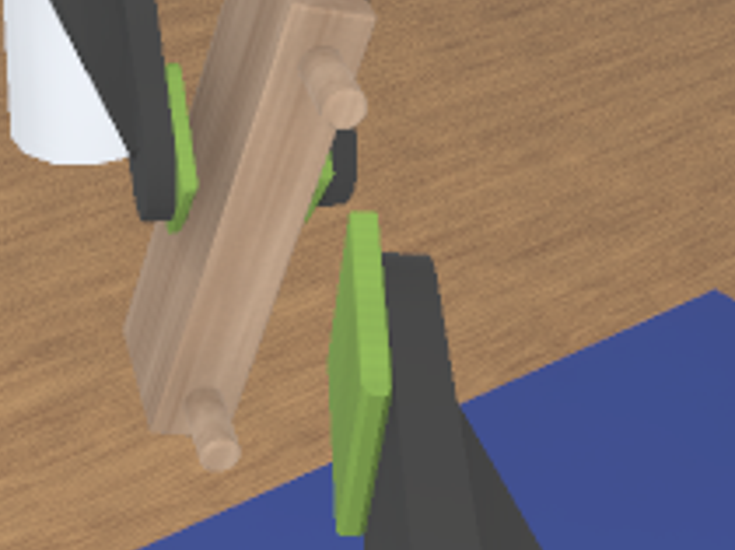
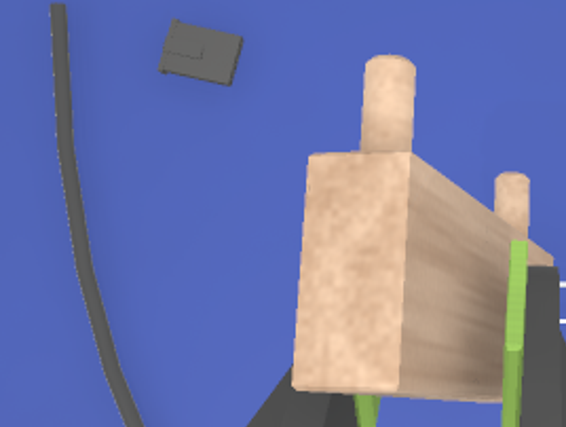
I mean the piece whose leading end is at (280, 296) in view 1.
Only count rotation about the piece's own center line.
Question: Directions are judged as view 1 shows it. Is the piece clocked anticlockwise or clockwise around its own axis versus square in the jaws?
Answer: Clockwise
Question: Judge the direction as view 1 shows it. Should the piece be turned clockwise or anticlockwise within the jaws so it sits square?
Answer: Anticlockwise
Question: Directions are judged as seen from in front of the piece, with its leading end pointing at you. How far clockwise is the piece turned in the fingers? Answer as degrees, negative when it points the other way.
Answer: 15
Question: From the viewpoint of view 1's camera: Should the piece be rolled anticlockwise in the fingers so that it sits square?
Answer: Yes
